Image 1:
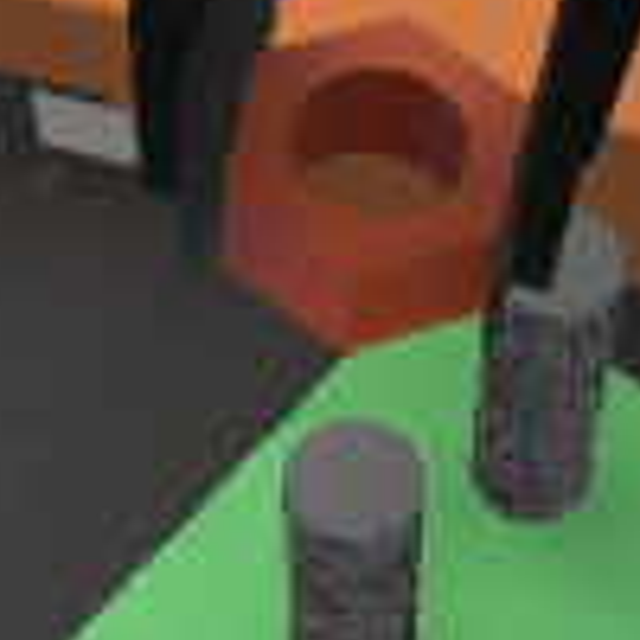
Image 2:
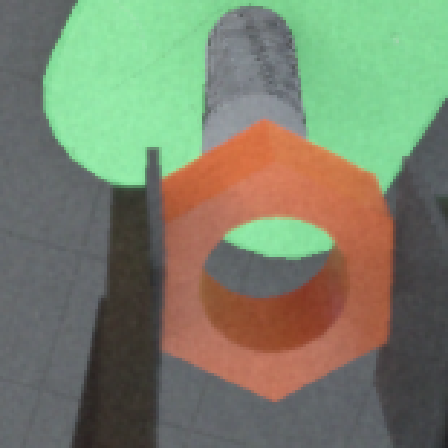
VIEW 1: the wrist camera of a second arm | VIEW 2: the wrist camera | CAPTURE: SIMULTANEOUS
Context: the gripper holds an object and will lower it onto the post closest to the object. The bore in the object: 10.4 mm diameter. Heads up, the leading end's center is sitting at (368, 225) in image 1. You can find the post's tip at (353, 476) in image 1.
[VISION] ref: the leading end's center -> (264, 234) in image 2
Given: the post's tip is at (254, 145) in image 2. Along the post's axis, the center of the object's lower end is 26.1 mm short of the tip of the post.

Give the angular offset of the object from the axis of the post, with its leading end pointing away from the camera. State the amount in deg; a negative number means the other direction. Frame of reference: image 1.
1
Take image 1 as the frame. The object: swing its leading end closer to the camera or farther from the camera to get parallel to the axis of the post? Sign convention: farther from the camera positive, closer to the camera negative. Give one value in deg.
-1
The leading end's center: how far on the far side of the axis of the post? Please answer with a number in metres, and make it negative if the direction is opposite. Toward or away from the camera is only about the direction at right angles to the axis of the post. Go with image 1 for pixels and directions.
0.0026
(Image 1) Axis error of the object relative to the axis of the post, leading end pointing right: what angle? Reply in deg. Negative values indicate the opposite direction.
-3
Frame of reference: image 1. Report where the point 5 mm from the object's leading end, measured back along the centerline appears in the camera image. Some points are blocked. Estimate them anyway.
(374, 177)
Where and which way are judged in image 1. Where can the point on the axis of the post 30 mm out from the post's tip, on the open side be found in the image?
(356, 222)
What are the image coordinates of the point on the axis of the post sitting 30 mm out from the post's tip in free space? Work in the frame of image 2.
(261, 290)
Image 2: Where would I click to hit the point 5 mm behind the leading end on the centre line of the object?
(270, 264)
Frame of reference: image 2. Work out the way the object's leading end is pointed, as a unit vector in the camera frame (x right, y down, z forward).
[-0.02, -0.44, 0.90]
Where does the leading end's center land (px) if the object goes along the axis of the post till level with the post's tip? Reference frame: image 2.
(258, 117)
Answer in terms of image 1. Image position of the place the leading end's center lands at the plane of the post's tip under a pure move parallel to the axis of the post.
(365, 443)
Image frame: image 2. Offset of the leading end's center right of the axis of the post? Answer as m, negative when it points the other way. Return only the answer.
0.0004
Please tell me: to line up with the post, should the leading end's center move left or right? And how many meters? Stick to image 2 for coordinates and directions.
left, 0.0004 m
